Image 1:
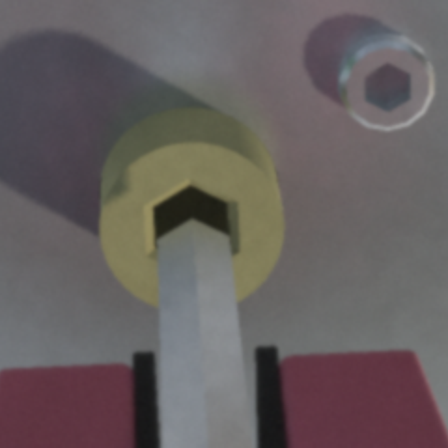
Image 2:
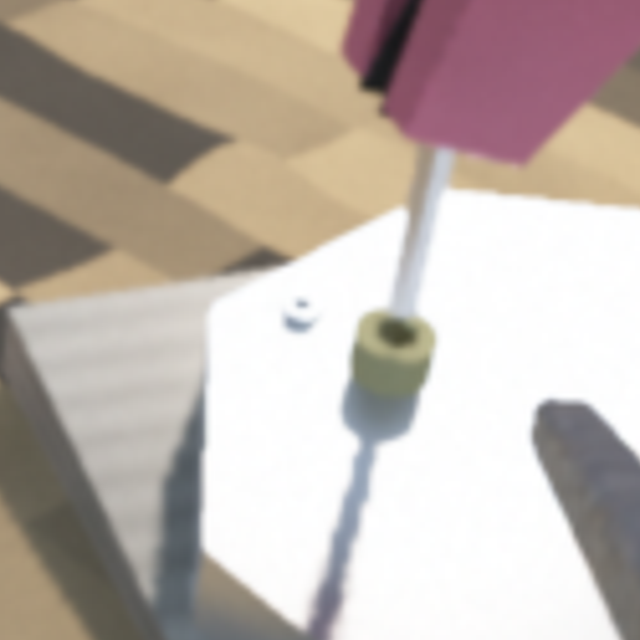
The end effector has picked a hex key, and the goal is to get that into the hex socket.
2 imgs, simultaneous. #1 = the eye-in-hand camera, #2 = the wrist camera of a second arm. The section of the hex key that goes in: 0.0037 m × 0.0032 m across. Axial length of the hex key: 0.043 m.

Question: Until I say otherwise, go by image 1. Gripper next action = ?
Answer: It's lined up and straight, so slide it straight in.
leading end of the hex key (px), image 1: [193, 255]
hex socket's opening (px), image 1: [192, 229]
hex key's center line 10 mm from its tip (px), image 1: [201, 359]
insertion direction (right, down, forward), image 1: [0.00, -0.26, 0.97]
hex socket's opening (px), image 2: [397, 332]
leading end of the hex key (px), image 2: [402, 308]
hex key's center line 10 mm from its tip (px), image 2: [420, 223]
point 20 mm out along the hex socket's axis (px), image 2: [434, 160]
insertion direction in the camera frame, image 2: [-0.05, 0.82, 0.56]
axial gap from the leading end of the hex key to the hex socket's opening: 0.30 cm
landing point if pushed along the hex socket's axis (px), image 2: [396, 332]
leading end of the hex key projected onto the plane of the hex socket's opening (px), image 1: [191, 228]
